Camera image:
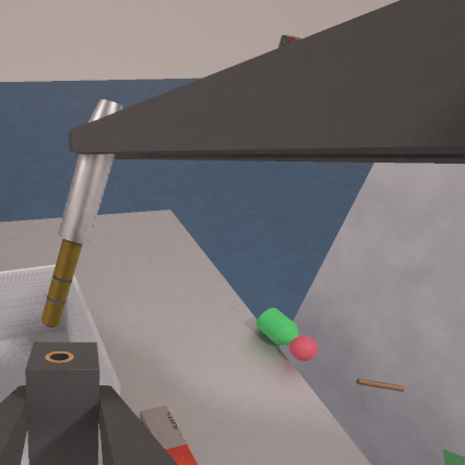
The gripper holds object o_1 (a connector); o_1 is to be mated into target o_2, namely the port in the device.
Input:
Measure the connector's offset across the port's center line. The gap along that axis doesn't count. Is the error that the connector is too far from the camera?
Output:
Yes
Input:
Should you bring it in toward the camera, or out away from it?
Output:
In toward the camera
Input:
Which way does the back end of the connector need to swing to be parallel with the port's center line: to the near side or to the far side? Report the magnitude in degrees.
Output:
8° to the far side
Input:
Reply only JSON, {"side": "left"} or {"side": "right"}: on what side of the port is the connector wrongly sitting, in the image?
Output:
{"side": "left"}
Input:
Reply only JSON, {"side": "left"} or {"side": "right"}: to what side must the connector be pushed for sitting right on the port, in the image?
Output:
{"side": "right"}
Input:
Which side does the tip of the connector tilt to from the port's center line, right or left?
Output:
Left
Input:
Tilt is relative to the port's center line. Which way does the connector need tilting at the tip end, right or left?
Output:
Right
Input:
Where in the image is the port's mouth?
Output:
x=59, y=356
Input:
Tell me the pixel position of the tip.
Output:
x=49, y=324
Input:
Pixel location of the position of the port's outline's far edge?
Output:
x=59, y=353
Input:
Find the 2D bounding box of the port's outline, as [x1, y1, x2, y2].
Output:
[49, 353, 69, 360]
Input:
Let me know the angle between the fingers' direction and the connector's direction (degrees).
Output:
67
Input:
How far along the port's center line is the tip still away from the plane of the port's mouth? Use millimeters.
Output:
11.1 mm
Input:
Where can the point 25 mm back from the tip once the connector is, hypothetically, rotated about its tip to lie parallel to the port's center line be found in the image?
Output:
x=48, y=248
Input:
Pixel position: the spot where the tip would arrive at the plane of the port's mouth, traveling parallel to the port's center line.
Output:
x=50, y=355
